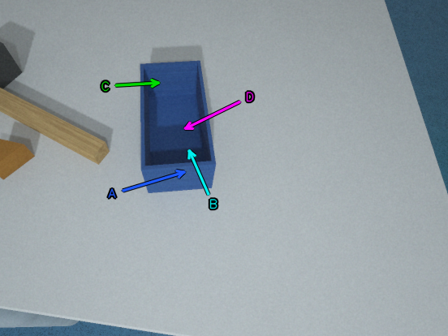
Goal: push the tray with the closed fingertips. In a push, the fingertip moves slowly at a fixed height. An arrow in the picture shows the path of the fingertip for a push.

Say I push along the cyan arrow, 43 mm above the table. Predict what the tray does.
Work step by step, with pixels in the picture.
The push goes from (208, 194) to (189, 151).
In the picture, it goes mostly up.
The center of mass is at (175, 127). Projected to the push's height, it's at (174, 117).
The push's line passes through the center of mass.
Pushing up, through the center of mass, slides it with almost no turn.
Answer: It slides along with almost no turn.
